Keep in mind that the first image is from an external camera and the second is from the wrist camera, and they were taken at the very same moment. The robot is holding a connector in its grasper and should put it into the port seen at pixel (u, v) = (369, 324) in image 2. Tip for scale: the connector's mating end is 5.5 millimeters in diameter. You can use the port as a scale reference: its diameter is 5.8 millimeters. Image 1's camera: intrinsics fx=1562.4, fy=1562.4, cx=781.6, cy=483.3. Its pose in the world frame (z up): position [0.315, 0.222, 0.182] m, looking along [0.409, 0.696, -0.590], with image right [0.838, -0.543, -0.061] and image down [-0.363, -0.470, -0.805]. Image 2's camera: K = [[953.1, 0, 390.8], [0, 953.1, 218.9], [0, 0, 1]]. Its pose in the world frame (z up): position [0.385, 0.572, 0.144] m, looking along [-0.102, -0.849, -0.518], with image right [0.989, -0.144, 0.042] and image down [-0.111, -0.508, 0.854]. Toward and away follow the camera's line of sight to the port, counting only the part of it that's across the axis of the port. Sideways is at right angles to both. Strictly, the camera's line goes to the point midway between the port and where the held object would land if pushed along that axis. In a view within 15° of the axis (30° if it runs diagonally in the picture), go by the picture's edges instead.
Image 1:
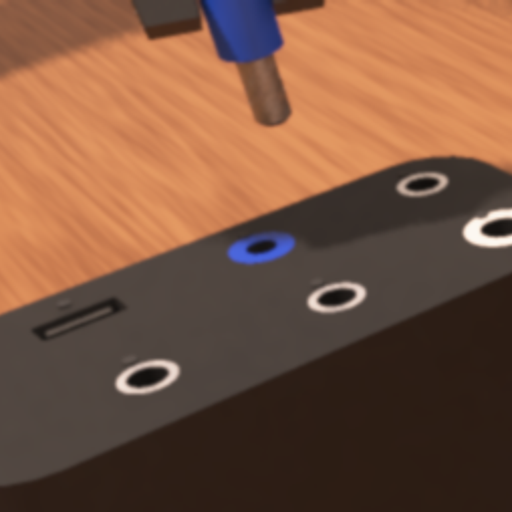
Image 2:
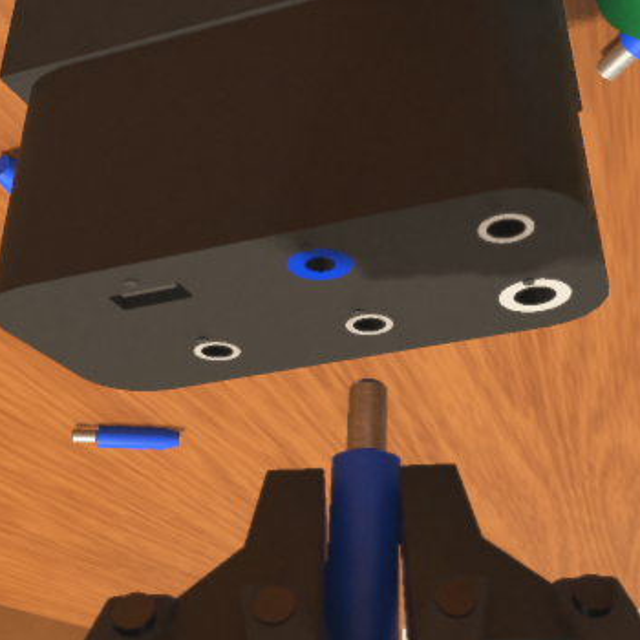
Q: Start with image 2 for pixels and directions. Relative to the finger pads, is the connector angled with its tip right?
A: yes
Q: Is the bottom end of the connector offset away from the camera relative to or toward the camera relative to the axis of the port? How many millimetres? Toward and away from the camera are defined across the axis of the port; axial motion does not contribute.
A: 21.5 mm toward
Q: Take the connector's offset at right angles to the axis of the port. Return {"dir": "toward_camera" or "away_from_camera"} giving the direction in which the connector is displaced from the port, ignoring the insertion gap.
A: {"dir": "toward_camera"}
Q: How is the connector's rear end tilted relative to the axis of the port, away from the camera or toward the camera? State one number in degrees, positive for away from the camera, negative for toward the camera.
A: -0.3
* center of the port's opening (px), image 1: (337, 297)
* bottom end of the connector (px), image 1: (275, 121)
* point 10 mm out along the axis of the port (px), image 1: (320, 235)
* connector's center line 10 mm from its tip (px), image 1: (253, 56)
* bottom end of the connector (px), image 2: (368, 383)
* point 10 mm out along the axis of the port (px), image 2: (371, 379)
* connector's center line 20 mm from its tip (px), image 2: (364, 528)
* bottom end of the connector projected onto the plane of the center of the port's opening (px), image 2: (364, 264)
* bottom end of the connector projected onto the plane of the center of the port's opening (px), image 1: (306, 238)
